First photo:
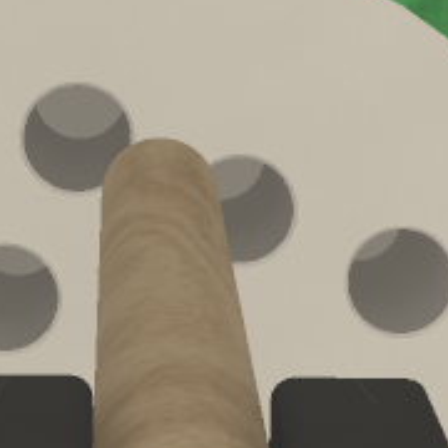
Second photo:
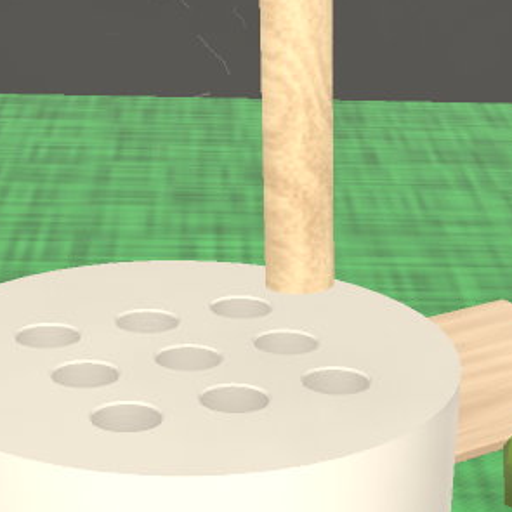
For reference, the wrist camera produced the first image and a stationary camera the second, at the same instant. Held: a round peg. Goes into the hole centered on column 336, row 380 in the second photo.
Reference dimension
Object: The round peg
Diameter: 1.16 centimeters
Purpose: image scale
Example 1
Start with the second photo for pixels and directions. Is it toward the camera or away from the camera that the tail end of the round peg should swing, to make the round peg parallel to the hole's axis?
toward
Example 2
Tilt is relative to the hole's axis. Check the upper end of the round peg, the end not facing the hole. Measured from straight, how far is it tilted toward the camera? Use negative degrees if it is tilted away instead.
-3°
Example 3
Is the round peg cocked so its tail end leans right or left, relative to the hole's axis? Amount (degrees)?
left, 3 degrees
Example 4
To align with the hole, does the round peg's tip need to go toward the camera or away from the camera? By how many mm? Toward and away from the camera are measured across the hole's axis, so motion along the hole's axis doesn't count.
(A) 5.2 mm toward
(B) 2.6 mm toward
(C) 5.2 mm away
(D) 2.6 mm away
C
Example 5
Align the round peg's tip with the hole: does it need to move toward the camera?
no
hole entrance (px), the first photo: (77, 139)
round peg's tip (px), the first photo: (159, 194)
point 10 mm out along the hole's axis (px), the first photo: (76, 154)
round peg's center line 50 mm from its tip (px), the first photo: (173, 369)
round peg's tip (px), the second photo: (299, 284)
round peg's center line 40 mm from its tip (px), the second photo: (296, 47)
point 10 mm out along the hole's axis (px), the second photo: (338, 327)
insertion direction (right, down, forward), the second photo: [-0.03, 0.92, 0.38]
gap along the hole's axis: 19.7 mm
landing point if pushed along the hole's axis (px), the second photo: (296, 390)
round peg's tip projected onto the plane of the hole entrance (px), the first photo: (153, 159)
